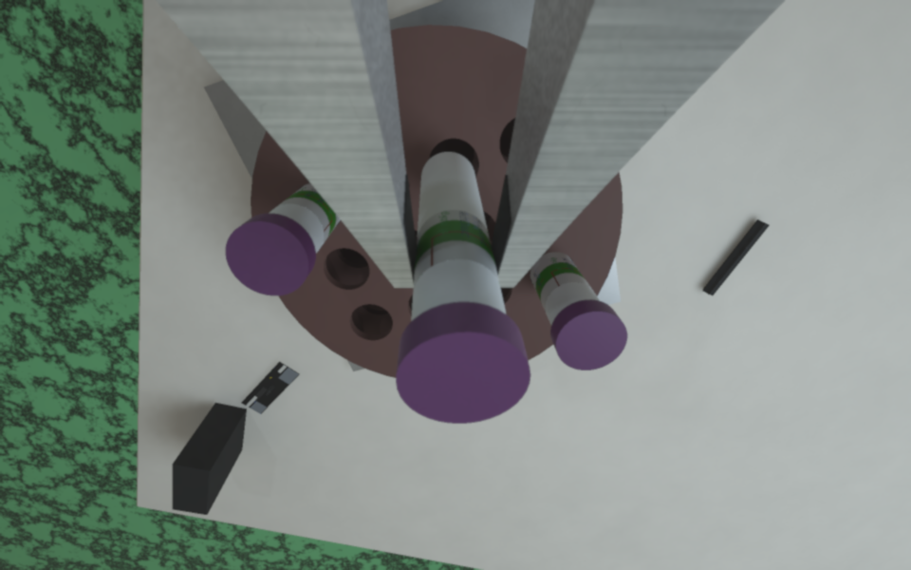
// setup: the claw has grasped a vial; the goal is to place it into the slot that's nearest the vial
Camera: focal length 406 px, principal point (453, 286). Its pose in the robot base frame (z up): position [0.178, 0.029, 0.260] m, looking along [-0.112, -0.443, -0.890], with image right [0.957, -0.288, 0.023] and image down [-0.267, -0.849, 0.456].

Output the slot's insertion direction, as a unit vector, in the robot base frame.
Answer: [0.00, 0.00, -1.00]

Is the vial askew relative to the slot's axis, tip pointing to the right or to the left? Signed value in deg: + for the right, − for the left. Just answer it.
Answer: -0.9

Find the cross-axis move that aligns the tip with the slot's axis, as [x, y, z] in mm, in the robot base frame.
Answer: [3.7, 2.0, 0.0]

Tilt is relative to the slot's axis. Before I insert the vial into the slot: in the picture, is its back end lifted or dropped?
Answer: Dropped

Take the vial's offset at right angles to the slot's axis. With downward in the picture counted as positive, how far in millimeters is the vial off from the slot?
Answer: +3 mm

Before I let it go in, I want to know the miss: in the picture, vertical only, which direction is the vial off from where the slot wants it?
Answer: Down

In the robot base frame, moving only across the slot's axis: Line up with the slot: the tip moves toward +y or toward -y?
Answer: +y

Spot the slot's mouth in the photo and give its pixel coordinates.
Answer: (453, 165)

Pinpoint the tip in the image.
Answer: (448, 178)

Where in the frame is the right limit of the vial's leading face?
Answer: (472, 177)

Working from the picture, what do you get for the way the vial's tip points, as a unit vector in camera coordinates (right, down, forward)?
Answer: [-0.04, -0.58, 0.81]

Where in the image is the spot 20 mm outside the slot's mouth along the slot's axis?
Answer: (454, 173)

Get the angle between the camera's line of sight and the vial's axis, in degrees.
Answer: 20.9 degrees

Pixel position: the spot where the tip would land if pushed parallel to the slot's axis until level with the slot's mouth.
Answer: (447, 171)
